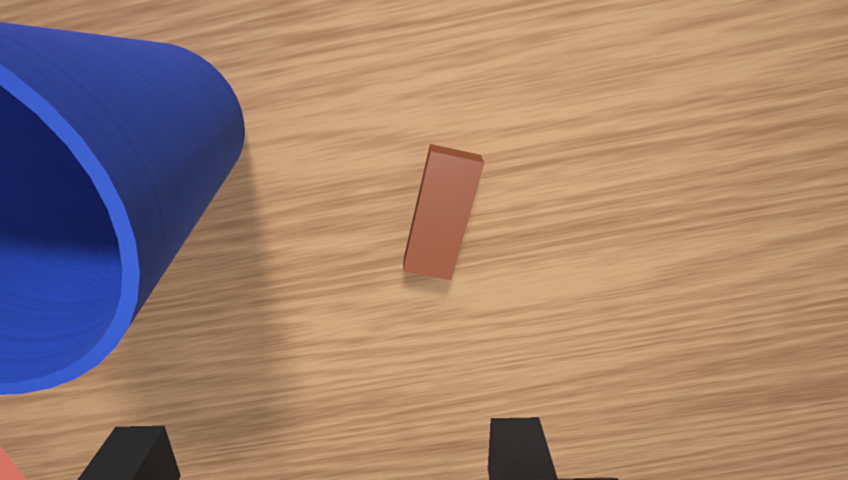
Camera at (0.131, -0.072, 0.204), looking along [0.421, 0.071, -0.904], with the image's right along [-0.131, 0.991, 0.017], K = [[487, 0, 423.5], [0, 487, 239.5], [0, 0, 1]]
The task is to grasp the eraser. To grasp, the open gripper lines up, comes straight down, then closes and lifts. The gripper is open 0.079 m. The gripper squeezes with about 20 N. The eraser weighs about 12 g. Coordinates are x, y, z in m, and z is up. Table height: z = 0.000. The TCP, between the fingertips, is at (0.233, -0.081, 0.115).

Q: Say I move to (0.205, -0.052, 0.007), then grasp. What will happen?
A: It's held firmly, and lifts cleanly.

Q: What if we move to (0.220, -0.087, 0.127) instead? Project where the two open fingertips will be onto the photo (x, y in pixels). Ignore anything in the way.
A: (116, 450) and (478, 442)

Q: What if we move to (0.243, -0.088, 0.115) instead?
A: (149, 477) and (453, 470)

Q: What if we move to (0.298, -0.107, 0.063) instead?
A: (177, 455) and (375, 451)

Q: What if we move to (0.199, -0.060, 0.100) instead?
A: (272, 312) and (582, 305)
